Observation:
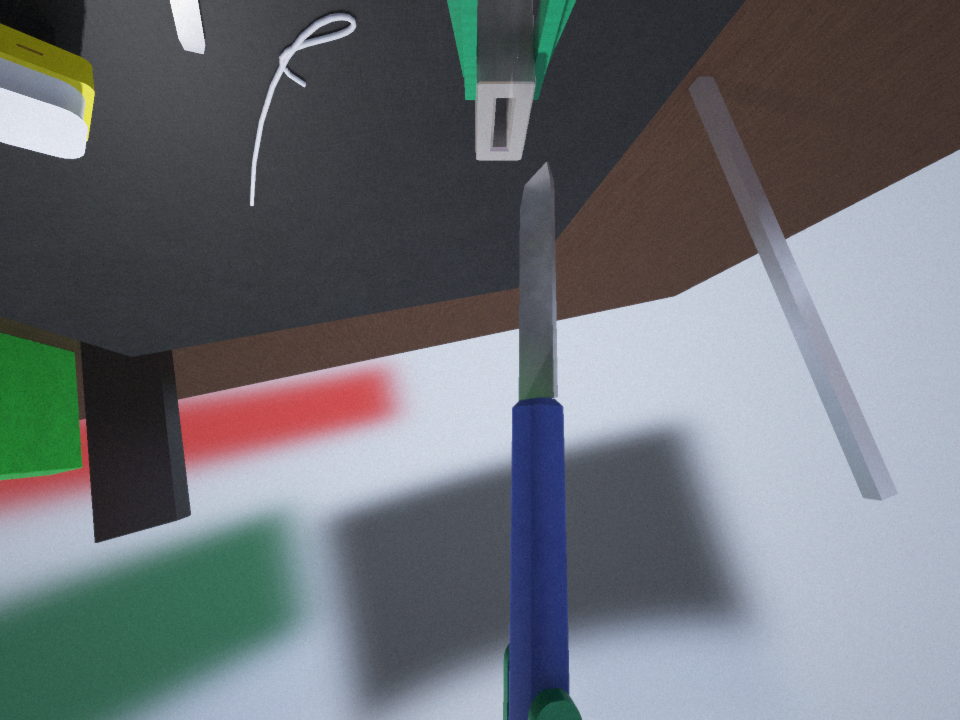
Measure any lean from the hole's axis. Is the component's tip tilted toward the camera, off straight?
No.
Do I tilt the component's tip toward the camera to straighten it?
Yes.
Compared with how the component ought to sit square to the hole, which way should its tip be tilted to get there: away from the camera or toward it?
Toward it
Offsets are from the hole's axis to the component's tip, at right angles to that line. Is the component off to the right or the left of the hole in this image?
The right
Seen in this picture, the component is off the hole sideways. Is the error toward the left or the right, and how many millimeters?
Toward the right, 10.1 mm
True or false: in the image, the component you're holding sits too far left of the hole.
False
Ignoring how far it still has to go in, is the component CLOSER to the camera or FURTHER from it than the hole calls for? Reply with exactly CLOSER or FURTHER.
FURTHER
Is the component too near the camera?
No
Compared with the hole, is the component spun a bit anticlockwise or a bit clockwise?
clockwise
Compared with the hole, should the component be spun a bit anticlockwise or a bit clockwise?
anticlockwise
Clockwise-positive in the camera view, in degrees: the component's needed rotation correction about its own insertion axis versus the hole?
-25°
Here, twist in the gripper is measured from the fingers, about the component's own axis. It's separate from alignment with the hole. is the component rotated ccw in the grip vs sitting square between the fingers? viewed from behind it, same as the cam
no
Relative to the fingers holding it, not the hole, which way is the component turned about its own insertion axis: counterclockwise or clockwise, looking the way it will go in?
Clockwise
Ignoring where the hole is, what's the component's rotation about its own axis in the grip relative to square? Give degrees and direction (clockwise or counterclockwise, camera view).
15° clockwise
